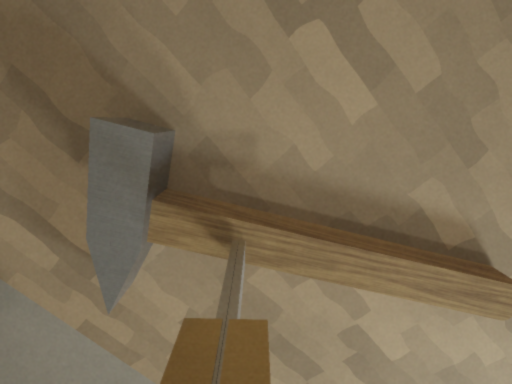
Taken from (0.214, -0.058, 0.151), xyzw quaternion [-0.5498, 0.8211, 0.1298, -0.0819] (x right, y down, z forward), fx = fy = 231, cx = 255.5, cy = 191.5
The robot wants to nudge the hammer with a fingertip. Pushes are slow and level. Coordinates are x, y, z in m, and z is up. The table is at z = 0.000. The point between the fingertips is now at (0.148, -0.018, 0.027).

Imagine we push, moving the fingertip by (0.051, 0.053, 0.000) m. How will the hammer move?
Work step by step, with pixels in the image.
The push goes from (238, 250) to (119, 208).
In the image, it goes mostly left.
The center of mass is at (157, 210). Projected to the push's height, it's at (148, 218).
The push's line passes through the center of mass.
Pushing left, through the center of mass, slides it with almost no turn.
Answer: It slides along with almost no turn.
